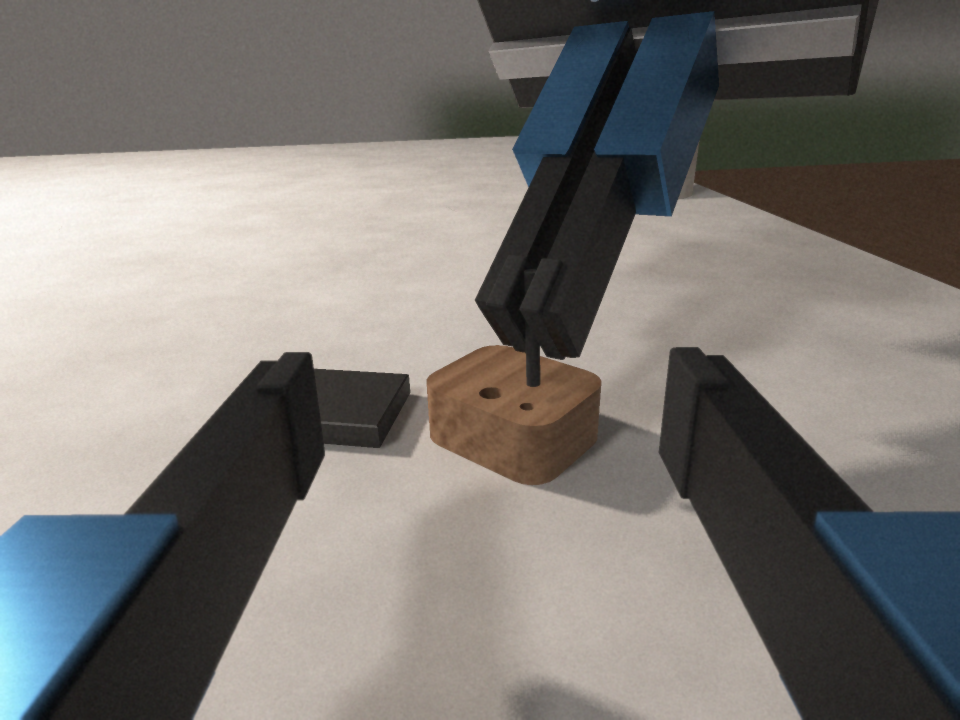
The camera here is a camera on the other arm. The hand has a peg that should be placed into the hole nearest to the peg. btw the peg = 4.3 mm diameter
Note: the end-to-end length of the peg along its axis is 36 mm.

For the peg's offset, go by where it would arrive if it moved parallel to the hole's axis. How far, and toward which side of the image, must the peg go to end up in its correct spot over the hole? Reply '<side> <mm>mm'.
left 1.8mm
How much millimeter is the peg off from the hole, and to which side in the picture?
1.8 mm to the right
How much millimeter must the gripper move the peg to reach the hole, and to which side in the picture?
1.8 mm to the left
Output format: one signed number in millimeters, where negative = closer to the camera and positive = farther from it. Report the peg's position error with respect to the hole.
-2.0
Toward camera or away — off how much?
2.0 mm toward the camera.
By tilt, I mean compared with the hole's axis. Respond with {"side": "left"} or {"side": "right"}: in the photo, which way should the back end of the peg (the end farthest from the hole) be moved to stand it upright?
{"side": "right"}
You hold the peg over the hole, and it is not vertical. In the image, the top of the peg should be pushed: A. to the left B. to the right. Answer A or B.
B
